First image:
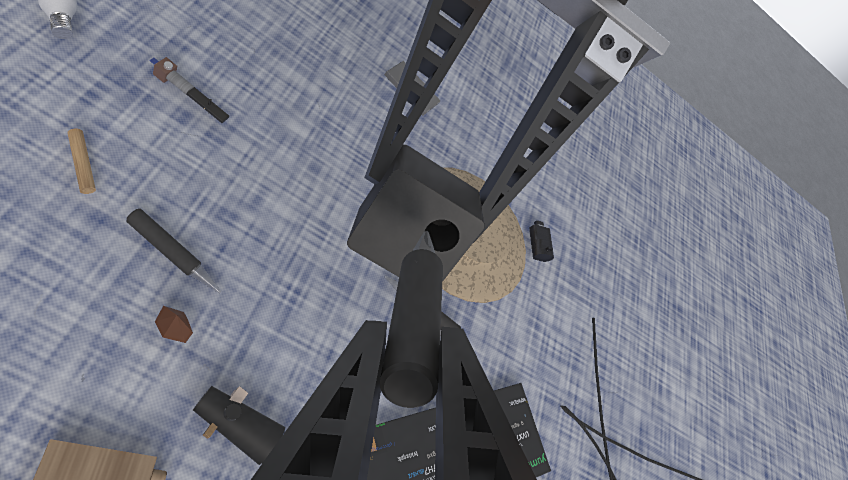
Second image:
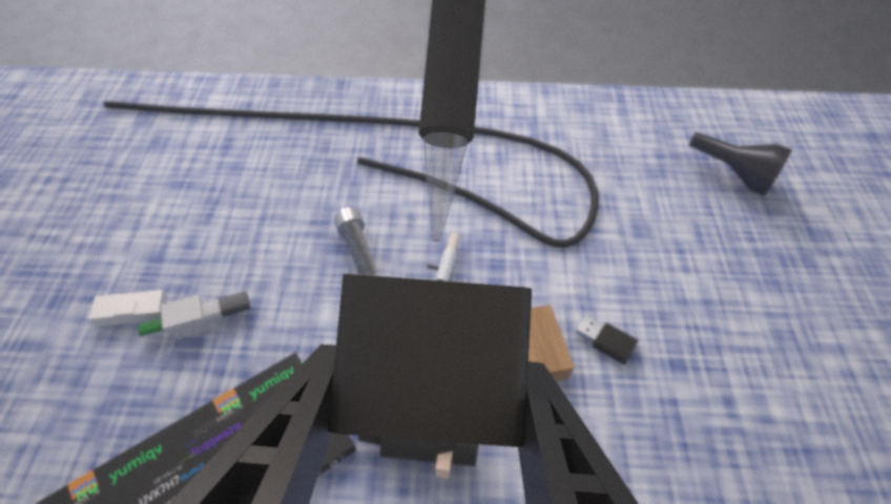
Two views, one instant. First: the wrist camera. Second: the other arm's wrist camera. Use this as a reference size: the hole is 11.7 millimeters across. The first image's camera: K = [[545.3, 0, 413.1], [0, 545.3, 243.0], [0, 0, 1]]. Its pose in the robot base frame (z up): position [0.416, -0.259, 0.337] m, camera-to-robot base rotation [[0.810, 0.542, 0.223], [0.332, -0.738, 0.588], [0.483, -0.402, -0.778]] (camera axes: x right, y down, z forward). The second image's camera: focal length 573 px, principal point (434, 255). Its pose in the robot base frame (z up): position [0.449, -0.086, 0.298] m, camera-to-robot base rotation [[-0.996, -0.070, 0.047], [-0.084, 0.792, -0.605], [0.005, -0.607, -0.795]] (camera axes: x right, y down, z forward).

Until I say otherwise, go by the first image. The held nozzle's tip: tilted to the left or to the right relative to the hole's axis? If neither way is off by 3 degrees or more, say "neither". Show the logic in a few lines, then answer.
Tip at (426, 233)
50 mm back along its center line: (415, 328)
If it were straight, that would be at (419, 328)
The difference has a component of 4.0 px to the left
At about 4.44 px/mm, that's 4.0 / 4.44 = 0.9 mm
Its rear end leans asin(0.9 / 50) = 1° that way, so its tip points to the right
=> neither
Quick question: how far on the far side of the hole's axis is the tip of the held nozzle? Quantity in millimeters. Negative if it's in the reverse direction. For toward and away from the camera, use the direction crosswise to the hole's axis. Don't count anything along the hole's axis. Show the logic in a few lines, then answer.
The first image: tip at (426, 233), hole at (441, 235)
The second image: tip at (436, 240), hole at (399, 282)
Let g be the gap along the axis, d the offset away from the first image's camera, and s the offset to the right in the first image
s ≈ -5.0 mm
In the first image it looks -0.6 mm out along the axis: 0.43 g + 0.9 d + 0.03 s = -0.6
In the second image it looks 8.8 mm out along the axis: 1.0 g - 0.07 d + 0.04 s = 8.8
Solving: g = 8.7 mm, d = -4.6 mm
=> -4.6
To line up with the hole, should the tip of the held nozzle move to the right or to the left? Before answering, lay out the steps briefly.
Tip at (426, 233), hole at (441, 235)
Gap along the axis ≈ 8.7 mm
Pushed straight in, it lands at (426, 222)
Its miss has a component of 15.4 px to the left
Scale that way ≈ 3.1 px/mm
Offset = 15.4 / 3.1 = 5.0 mm
=> right
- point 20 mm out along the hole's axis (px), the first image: (441, 265)
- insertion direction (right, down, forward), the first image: [0.05, -0.44, 0.89]
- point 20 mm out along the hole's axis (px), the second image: (407, 184)
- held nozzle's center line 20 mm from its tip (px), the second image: (445, 144)
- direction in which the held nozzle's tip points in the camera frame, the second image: [-0.09, 0.99, -0.14]
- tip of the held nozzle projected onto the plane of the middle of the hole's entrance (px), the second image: (432, 284)
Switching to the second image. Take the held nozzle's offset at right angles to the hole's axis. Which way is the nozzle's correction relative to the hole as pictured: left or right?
Left
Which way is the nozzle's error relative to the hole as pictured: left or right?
Right
